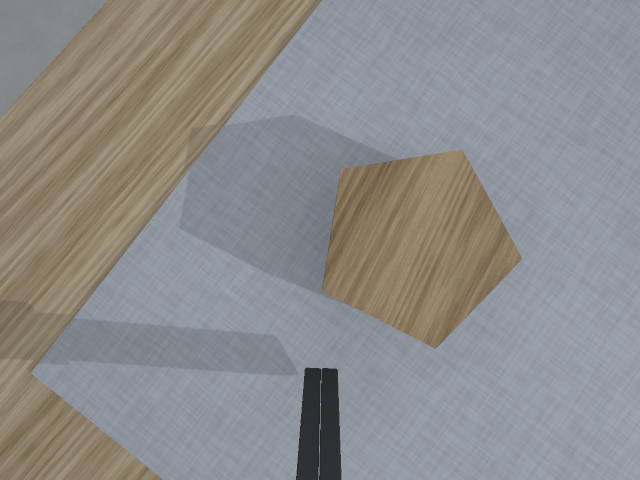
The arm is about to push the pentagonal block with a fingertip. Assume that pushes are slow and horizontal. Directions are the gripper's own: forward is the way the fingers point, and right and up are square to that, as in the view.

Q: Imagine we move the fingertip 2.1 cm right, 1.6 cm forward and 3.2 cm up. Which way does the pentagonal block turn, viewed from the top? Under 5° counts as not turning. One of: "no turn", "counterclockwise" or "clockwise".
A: no turn
